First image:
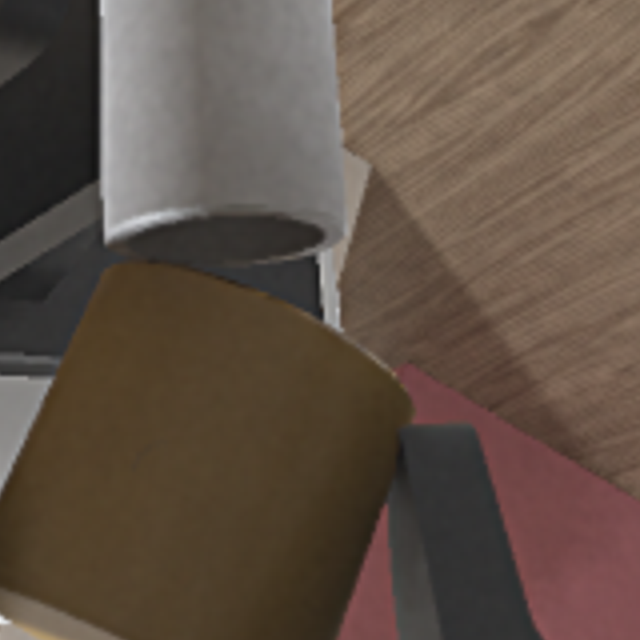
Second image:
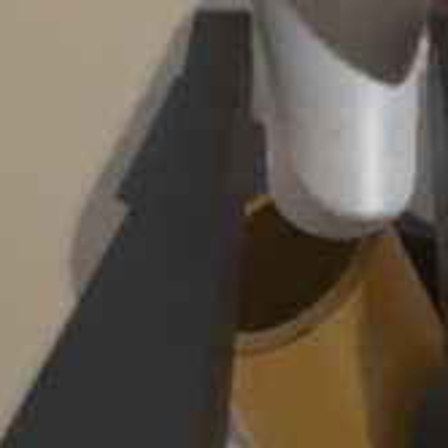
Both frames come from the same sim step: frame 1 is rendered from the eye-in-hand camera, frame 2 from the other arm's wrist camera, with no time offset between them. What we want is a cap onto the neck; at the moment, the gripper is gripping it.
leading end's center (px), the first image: [256, 342]
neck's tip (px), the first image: [226, 240]
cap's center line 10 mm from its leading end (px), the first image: [175, 542]
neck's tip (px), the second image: [341, 174]
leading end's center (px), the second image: [282, 254]
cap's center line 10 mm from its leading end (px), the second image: [335, 357]
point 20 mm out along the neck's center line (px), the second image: [342, 350]
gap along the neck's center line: 3.7 mm
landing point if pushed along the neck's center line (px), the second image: [280, 219]
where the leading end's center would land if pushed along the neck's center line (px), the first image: [253, 267]

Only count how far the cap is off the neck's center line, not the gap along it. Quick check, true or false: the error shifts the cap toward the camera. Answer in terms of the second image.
True

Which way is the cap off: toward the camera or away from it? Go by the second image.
Toward the camera, 3.8 mm.

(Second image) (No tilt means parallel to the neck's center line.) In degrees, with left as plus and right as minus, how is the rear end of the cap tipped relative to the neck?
-23°

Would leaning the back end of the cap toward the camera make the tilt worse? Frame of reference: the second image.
Yes

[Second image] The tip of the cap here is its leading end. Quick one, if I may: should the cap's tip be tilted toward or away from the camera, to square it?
Toward

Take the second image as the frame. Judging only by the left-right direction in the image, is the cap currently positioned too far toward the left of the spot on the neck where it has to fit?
Yes

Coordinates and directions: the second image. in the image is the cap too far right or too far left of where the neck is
too far left

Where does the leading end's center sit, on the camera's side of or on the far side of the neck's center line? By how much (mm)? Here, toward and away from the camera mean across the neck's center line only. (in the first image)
6.0 mm to the far side

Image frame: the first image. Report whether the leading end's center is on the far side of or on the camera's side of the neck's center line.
far side
